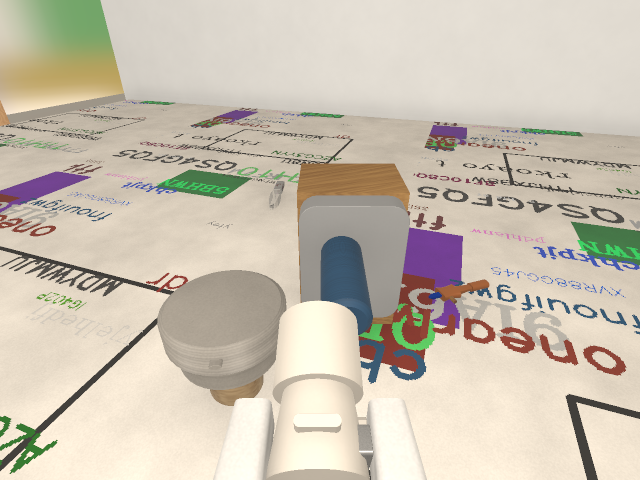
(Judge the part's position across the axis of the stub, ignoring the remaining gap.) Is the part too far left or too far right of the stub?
left
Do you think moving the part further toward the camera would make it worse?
Yes
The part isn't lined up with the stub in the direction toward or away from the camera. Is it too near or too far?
Too near
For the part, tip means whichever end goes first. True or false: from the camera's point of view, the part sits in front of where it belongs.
True
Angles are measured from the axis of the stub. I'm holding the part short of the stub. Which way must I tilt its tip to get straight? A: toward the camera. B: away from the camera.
B
